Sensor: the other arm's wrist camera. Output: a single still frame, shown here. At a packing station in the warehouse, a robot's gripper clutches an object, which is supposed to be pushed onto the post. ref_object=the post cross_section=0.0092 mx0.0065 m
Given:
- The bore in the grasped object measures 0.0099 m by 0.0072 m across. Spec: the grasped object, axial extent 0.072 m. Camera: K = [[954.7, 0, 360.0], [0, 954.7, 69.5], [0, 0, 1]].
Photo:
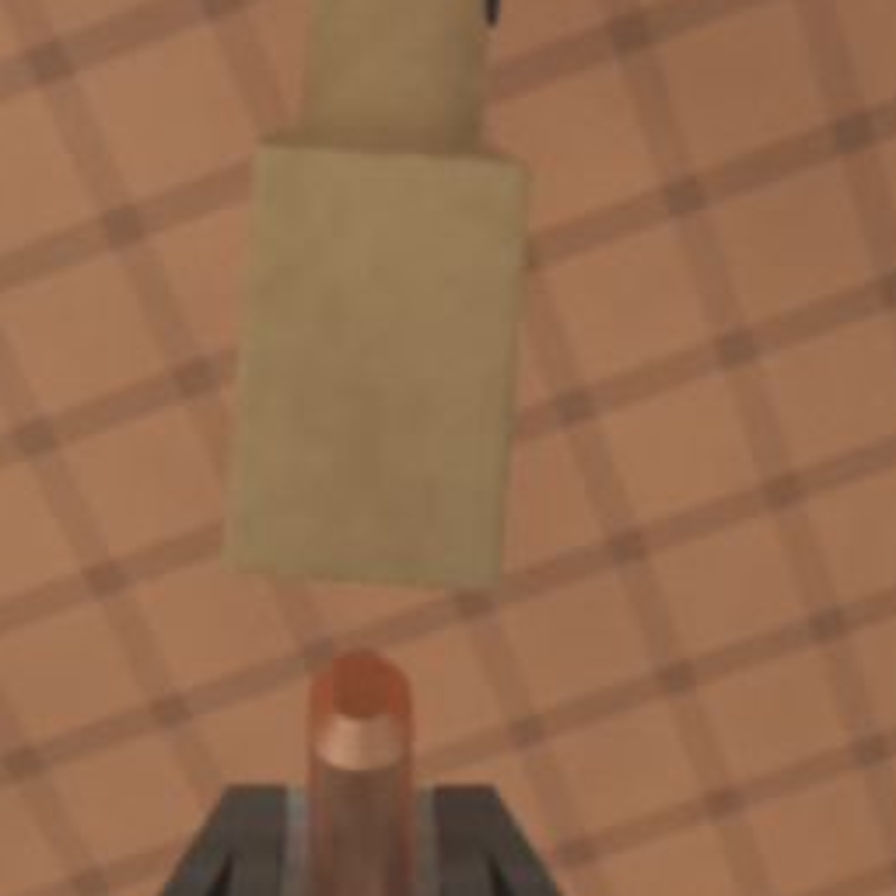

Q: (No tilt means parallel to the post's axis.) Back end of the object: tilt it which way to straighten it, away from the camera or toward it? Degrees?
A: Toward the camera, 8°
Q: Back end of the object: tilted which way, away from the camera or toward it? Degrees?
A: Away from the camera, 8°
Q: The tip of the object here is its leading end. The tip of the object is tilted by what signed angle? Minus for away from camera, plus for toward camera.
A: +8°
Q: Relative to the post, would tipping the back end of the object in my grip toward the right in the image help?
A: No
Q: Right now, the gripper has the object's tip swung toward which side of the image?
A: Left
